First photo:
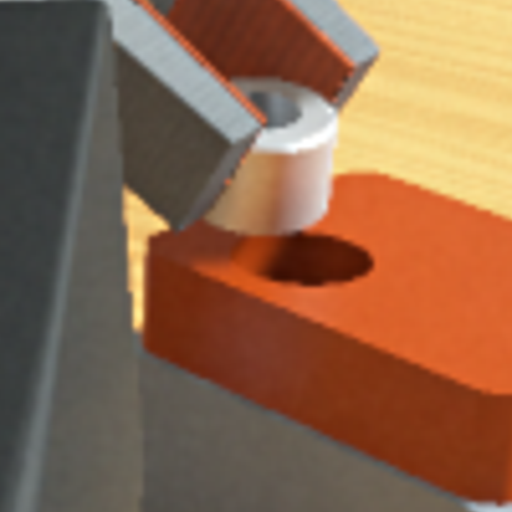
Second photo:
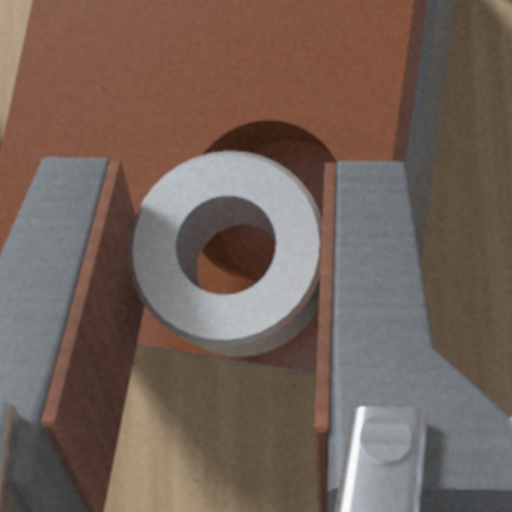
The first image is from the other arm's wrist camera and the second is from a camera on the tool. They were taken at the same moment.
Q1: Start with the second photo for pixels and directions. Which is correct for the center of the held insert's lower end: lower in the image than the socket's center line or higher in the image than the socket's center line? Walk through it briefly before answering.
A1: Leading end at [241, 267], socket at [264, 200]
Gap along the axis ≈ 7.8 mm
Pushed straight in, it lands at [255, 270]
Its miss has a component of 69.4 px toward the bottom of the picture
Scale that way ≈ 6.81 px/mm
Offset = 69.4 / 6.81 = 10.2 mm
Answer: lower

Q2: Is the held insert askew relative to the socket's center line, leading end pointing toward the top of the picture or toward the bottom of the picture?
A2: down

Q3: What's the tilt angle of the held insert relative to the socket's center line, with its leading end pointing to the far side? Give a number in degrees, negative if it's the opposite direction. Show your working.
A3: Leading end at [241, 267]
10 mm back along its center line: [232, 254]
If it were straight, that would be at [220, 263]
The difference has a component of 7.6 px to the near side
At about 7.52 px/mm, that's 7.6 / 7.52 = 1.0 mm
Its rear end leans asin(1.0 / 10) = 6° that way, so its leading end points to the far side
Answer: 6
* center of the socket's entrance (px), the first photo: [301, 257]
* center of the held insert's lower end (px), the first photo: [257, 197]
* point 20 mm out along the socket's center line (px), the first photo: [309, 144]
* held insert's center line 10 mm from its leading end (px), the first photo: [261, 145]
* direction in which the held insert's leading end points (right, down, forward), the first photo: [-0.08, 0.80, 0.60]
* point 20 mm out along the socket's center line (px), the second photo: [226, 180]
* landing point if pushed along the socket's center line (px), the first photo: [255, 239]
